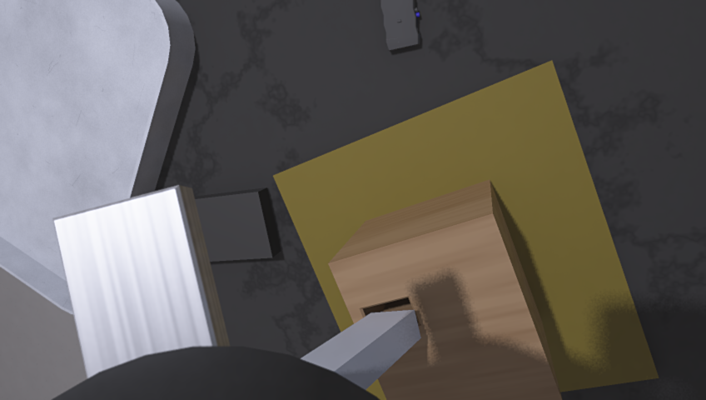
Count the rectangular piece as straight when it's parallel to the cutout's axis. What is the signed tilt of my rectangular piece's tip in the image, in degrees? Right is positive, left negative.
17°
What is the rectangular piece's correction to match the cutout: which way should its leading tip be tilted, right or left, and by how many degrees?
Left, 17 degrees
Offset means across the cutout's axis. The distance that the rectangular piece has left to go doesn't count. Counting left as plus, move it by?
4 mm
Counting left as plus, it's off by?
-4 mm
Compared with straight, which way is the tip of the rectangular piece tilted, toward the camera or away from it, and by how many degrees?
Away from the camera, 2°
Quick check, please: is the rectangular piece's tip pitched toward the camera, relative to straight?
No
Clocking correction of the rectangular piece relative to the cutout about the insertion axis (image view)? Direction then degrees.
CCW 4 deg
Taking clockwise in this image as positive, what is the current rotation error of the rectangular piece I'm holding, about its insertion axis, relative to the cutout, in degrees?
+4°
